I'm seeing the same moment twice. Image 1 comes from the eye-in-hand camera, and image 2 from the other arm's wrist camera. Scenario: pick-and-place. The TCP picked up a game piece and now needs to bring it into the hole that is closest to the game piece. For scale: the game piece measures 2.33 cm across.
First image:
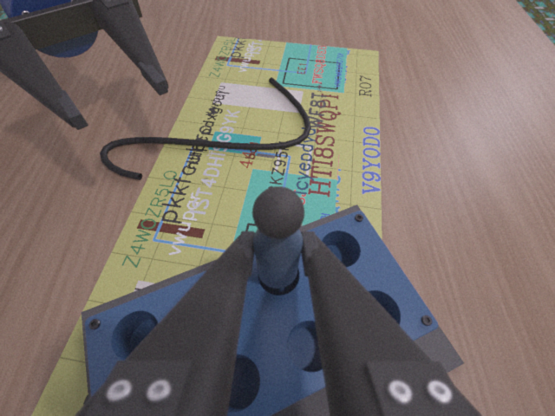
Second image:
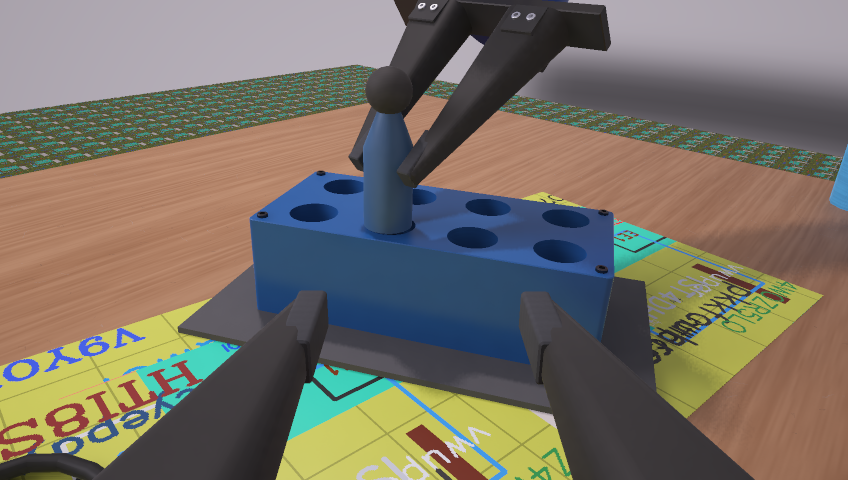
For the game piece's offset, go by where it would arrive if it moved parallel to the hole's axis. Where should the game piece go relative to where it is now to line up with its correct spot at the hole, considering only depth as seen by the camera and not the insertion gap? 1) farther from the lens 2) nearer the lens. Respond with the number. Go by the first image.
2
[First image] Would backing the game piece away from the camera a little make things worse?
Yes
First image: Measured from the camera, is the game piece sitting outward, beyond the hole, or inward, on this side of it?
Outward
